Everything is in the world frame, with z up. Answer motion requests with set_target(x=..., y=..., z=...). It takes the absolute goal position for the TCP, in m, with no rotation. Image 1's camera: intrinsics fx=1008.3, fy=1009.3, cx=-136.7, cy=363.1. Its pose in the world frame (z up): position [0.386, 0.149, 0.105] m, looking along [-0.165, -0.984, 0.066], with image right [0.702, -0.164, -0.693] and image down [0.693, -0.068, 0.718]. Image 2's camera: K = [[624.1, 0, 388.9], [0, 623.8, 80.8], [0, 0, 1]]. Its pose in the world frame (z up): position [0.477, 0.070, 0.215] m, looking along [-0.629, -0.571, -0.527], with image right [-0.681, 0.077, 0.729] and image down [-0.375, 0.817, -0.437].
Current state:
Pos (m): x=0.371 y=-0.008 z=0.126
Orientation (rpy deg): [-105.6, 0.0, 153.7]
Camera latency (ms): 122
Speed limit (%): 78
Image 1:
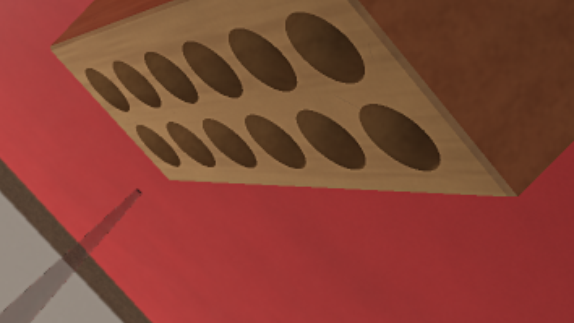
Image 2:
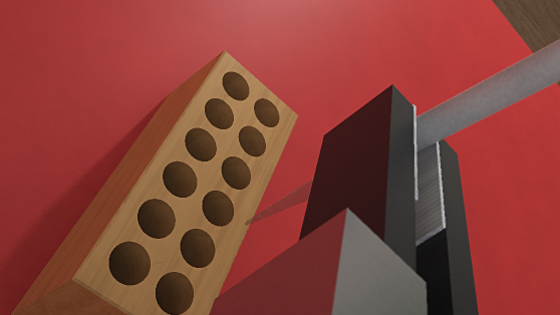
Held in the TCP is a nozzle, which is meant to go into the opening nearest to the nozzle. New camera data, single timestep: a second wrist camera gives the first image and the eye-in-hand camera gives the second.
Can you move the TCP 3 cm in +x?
set_target(x=0.401, y=-0.008, z=0.126)
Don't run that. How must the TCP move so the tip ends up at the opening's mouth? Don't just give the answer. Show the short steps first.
Now at x=0.371 y=-0.008 z=0.126
Move by x=-0.001 y=-0.001 z=-0.026
x: 0.371 - 0.001 = 0.370
y: -0.008 - 0.001 = -0.009
z: 0.126 - 0.026 = 0.100
Final answer: set_target(x=0.370, y=-0.009, z=0.100)
